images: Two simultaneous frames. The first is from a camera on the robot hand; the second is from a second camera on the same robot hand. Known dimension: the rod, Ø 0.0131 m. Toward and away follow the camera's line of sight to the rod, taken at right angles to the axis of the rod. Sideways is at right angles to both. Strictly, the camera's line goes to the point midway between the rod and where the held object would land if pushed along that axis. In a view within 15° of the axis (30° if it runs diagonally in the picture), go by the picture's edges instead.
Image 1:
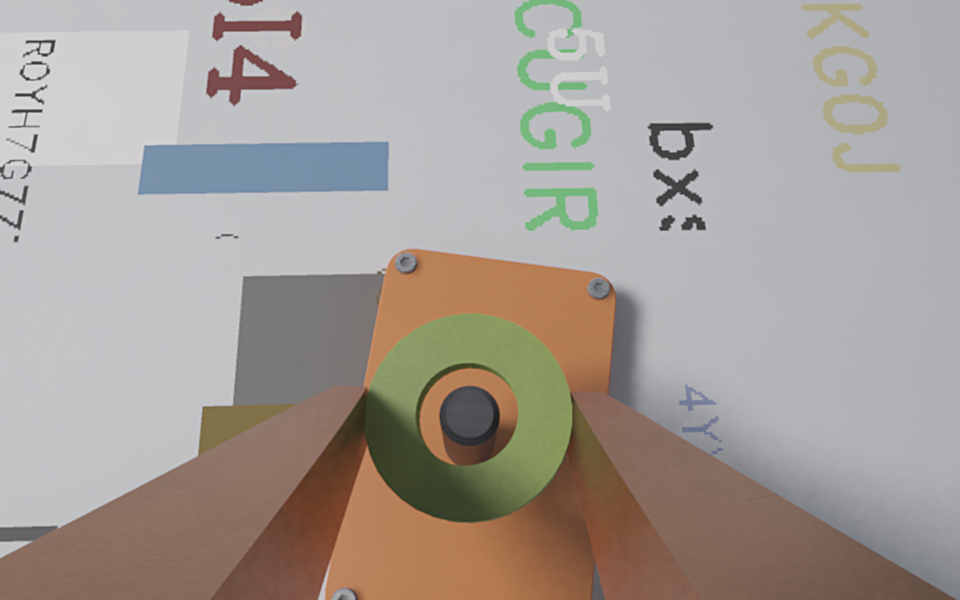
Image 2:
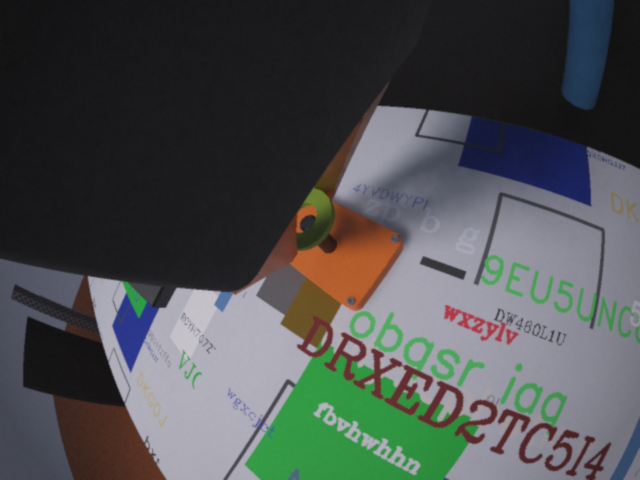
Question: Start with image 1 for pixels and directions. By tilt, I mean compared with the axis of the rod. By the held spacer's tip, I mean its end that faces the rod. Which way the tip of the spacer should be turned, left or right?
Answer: It should be turned to the left.

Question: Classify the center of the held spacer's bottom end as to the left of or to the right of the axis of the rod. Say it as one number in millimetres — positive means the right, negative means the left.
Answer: 0.0

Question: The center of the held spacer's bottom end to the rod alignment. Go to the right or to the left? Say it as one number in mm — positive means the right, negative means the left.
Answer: 0.0

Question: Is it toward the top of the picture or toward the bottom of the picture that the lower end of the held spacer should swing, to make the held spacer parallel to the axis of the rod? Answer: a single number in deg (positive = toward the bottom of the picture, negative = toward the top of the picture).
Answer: 0

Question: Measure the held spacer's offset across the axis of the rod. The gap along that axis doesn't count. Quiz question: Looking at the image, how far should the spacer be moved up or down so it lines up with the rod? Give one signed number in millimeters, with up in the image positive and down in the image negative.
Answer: +1.3 mm

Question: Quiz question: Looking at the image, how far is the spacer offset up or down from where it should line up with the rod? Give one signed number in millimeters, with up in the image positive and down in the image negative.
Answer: -1.3 mm
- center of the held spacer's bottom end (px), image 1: (469, 417)
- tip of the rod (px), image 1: (469, 414)
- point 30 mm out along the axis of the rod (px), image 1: (470, 381)
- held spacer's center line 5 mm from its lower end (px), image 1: (466, 413)
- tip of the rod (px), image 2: (306, 221)
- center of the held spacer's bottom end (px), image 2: (306, 220)
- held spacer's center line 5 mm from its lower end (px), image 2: (302, 217)
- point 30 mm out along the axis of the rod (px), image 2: (283, 197)
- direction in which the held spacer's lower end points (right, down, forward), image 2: [0.48, 0.32, 0.82]
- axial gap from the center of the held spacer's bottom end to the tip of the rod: 2.9 mm
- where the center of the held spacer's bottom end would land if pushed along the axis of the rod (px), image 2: (308, 222)
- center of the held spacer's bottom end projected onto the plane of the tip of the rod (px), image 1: (469, 420)

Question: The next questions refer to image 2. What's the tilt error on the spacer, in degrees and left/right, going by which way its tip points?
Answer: 7° right

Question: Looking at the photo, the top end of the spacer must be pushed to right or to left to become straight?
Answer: right
